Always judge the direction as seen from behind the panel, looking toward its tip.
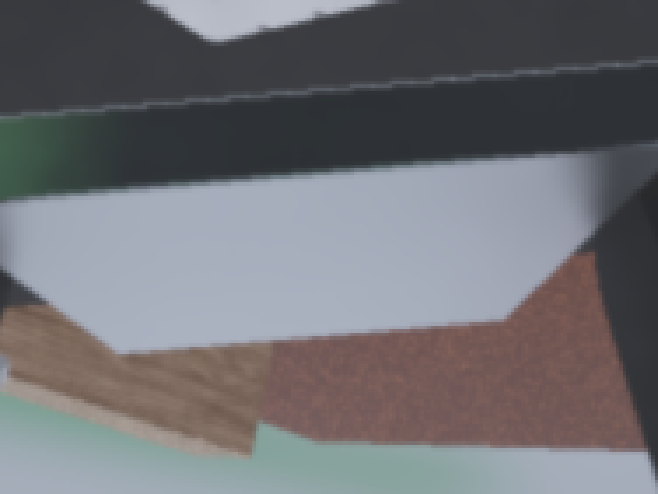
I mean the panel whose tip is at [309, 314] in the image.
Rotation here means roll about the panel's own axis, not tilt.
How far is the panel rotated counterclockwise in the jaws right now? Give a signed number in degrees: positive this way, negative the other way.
+5

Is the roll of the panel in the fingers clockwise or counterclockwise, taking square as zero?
Counterclockwise
